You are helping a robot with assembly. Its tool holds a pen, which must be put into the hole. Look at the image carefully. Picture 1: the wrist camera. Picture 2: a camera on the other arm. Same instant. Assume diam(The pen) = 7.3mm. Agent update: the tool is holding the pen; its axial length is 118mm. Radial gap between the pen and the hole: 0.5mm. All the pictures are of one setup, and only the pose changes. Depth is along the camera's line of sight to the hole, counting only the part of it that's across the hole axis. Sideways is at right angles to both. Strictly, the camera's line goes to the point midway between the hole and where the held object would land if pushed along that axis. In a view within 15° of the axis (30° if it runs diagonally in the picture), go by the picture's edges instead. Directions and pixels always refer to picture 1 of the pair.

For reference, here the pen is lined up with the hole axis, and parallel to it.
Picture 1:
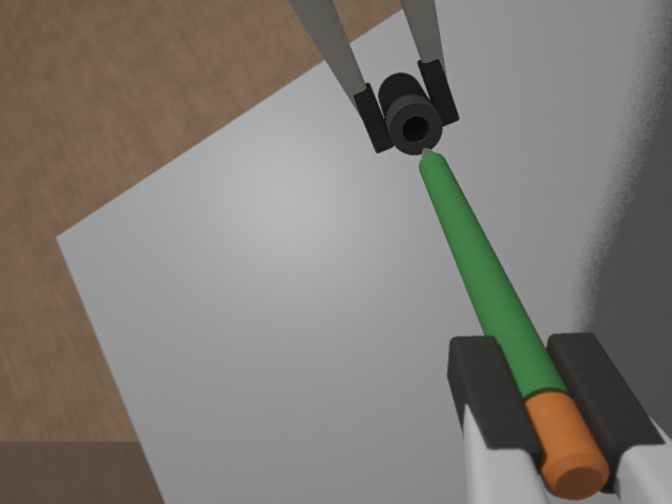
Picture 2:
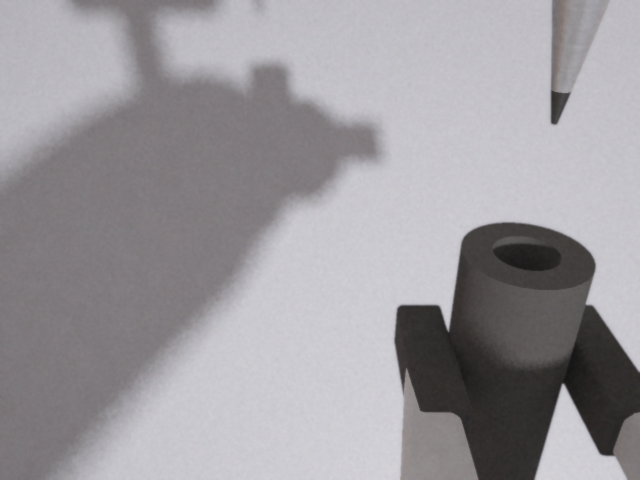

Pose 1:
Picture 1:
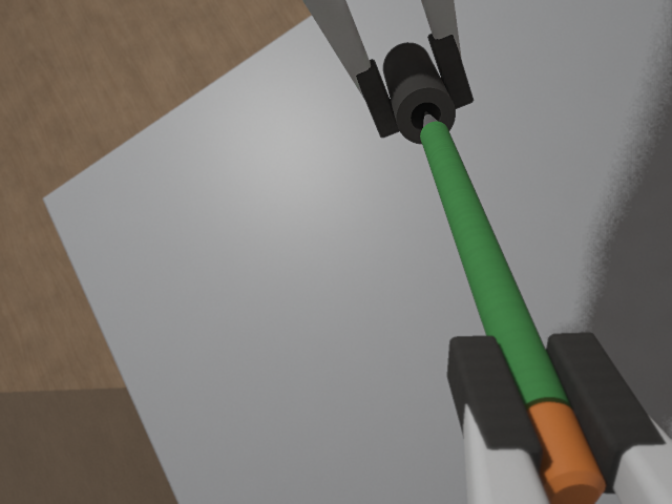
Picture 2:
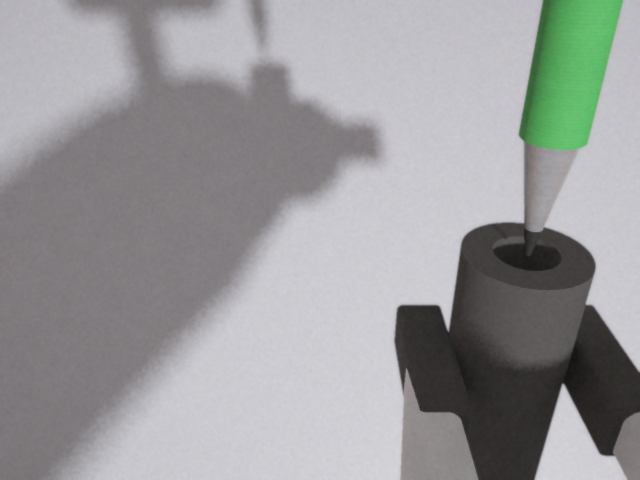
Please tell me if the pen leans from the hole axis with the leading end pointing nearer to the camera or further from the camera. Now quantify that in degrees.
0 deg
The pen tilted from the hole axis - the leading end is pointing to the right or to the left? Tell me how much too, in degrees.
0 deg
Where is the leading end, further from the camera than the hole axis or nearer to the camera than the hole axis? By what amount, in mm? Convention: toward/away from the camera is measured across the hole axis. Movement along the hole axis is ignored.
Nearer, 1.3 mm
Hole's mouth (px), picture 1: (426, 116)
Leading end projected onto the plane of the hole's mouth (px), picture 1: (425, 112)

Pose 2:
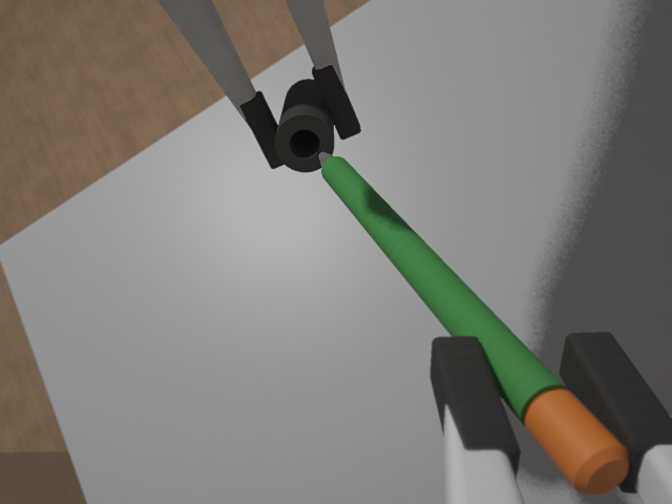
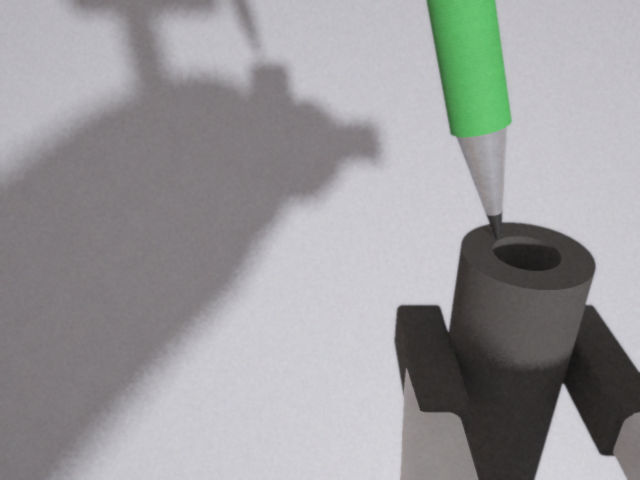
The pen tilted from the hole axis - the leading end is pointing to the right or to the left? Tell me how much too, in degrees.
Left, 17 deg
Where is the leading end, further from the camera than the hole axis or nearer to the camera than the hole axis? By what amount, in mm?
Further, 1.6 mm
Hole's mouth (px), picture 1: (304, 144)
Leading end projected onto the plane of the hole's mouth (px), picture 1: (318, 151)

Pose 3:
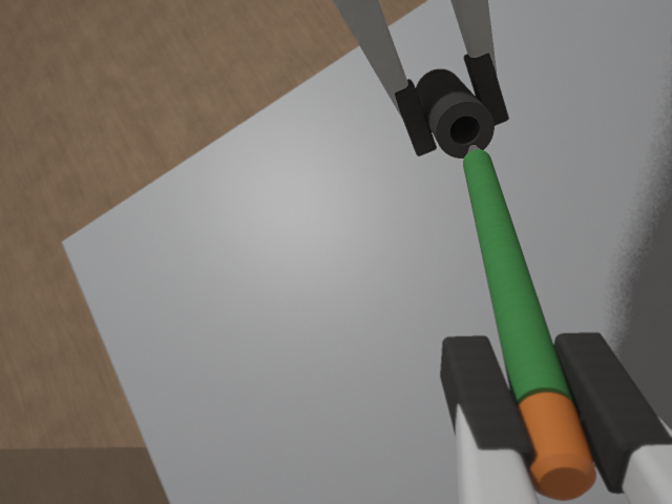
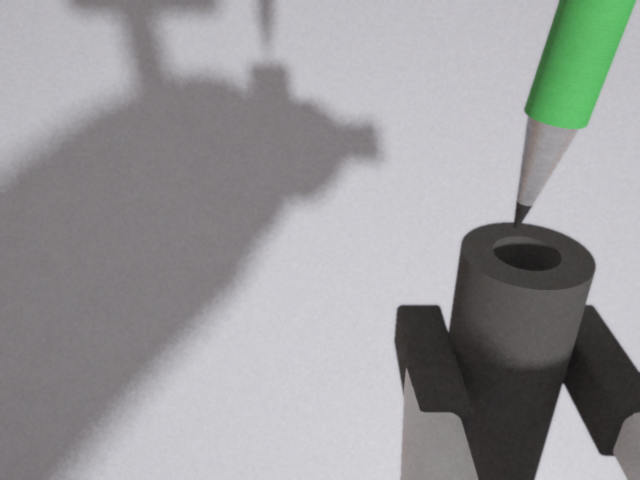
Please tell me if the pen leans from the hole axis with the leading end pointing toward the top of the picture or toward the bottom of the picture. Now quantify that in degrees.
Up, 1 deg
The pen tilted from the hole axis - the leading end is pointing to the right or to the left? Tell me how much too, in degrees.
Right, 7 deg
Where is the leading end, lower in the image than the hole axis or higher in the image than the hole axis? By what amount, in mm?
Lower, 3.3 mm
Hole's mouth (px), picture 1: (465, 130)
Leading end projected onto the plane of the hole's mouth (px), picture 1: (470, 142)

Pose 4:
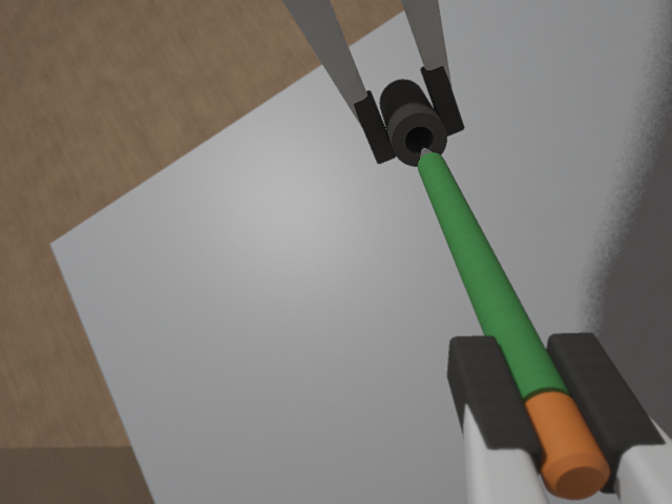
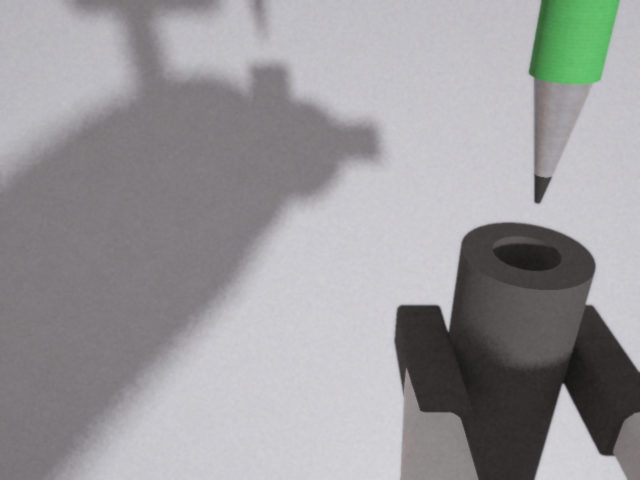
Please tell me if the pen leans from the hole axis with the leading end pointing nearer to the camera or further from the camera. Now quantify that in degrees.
0 deg
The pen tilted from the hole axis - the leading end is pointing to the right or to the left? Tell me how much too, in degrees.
0 deg
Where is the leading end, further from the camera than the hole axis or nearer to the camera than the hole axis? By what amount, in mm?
Nearer, 0.2 mm
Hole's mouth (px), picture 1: (419, 140)
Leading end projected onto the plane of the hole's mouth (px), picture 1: (419, 139)

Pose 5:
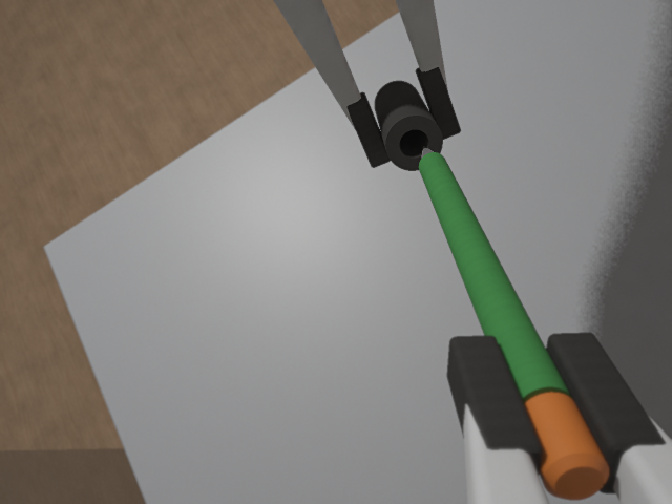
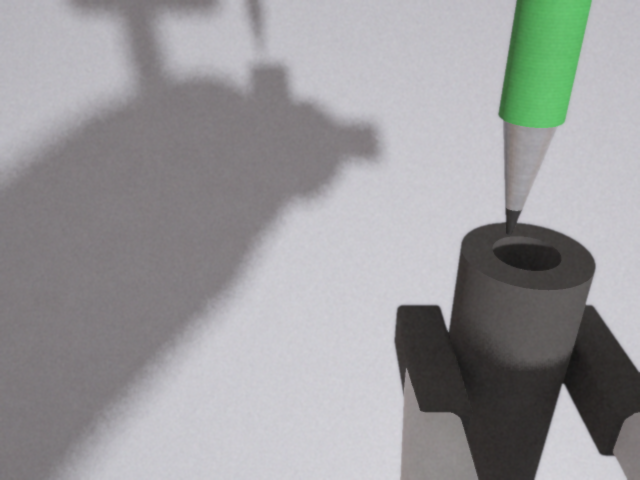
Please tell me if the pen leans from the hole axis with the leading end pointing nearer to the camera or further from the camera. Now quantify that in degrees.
0 deg
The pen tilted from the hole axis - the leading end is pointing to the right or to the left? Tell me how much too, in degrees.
0 deg
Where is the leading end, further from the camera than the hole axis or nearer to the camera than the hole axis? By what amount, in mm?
Further, 1.4 mm
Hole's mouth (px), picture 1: (414, 143)
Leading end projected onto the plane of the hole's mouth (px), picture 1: (423, 145)
